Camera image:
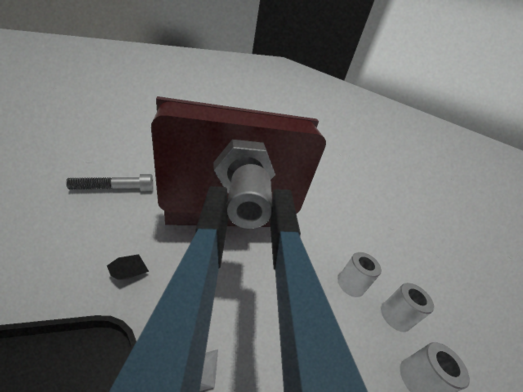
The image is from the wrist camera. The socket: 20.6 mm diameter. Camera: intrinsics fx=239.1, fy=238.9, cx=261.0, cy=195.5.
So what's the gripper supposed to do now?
Swing the gripped insert's back end 8 deg right and 7 deg away from the camera, pivoting on its leading end. Shift the gripped insert 0.2 cm left and 0.2 cm away from the camera. Then slide it straight in.
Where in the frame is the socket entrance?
(245, 173)
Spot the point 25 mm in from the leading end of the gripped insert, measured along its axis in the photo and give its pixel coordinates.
(249, 211)
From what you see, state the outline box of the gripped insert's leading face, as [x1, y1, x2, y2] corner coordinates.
[231, 164, 270, 197]
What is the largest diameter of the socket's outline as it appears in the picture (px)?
37 px
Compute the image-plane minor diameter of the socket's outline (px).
30 px
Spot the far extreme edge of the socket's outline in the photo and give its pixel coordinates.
(248, 187)
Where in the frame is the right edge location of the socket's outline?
(263, 169)
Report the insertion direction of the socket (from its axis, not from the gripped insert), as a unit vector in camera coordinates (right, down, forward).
[-0.16, -0.63, 0.76]
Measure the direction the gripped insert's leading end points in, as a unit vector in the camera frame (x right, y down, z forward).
[-0.01, -0.56, 0.83]
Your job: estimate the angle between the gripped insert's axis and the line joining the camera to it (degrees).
31 deg
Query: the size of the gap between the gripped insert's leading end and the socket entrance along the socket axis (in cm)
1.1 cm
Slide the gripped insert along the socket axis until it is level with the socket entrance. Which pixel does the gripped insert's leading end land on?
(248, 170)
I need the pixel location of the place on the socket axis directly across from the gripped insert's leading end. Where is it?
(248, 184)
